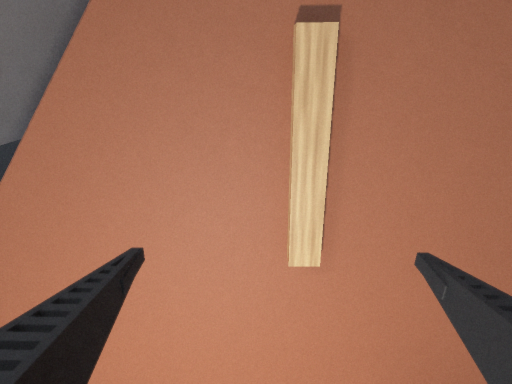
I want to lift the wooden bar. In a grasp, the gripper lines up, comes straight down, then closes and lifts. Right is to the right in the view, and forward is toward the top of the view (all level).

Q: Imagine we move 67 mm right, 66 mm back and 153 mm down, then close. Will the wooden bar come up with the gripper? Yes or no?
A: Yes

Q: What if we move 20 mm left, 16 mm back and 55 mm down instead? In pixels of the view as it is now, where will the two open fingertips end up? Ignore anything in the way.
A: (145, 223) and (327, 226)

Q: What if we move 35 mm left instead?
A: (52, 252) and (322, 257)

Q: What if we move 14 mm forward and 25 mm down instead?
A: (159, 194) and (394, 199)
